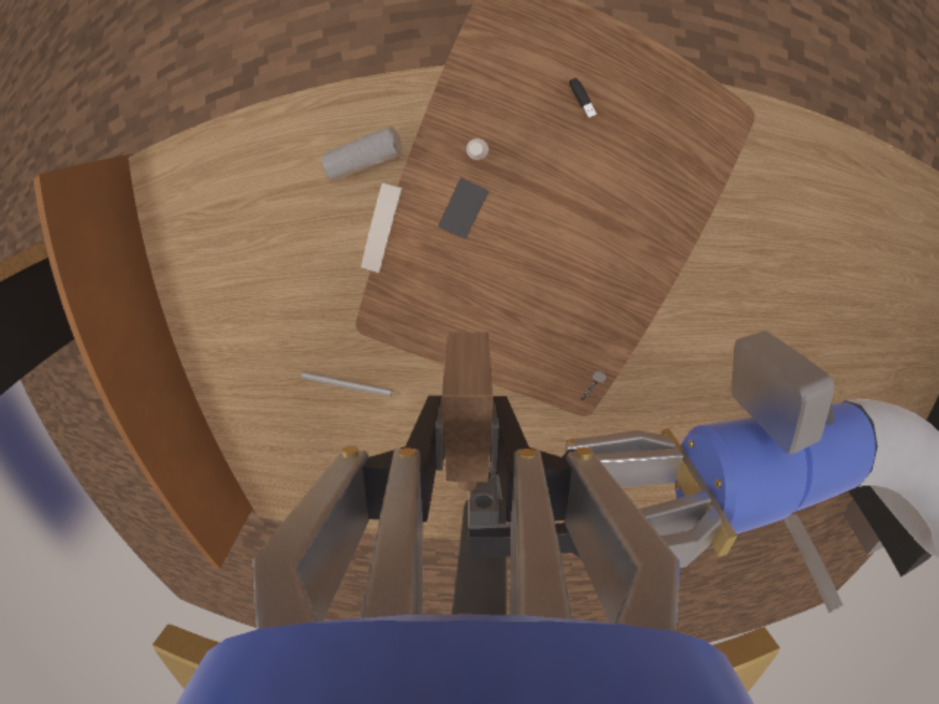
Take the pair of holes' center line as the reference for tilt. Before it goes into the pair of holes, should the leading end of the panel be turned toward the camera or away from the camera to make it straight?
toward
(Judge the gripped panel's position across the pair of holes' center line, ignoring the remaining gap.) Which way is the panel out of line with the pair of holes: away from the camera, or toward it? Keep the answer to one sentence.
It is out of line toward the camera.
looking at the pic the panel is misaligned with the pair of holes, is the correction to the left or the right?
to the right
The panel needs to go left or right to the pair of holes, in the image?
Right
